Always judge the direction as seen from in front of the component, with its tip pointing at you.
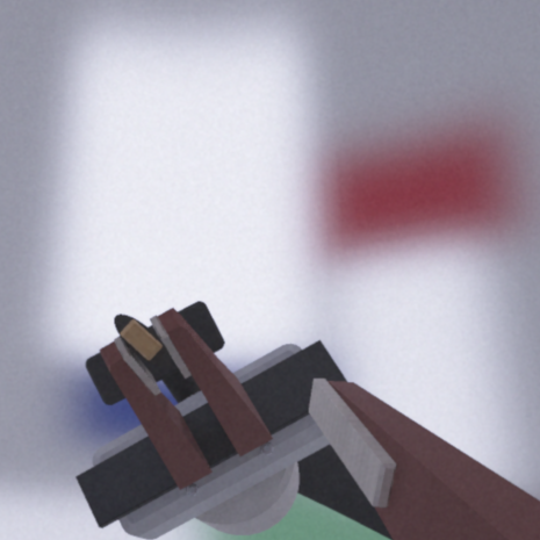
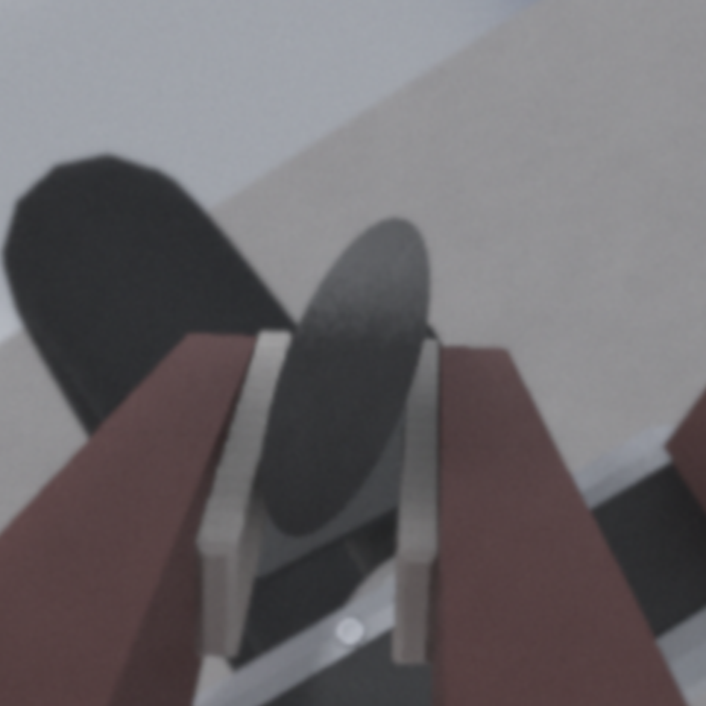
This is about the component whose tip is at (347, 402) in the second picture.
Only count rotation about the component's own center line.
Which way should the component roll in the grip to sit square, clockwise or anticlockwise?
clockwise
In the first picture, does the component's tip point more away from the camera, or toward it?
toward
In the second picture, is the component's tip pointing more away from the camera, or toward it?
away
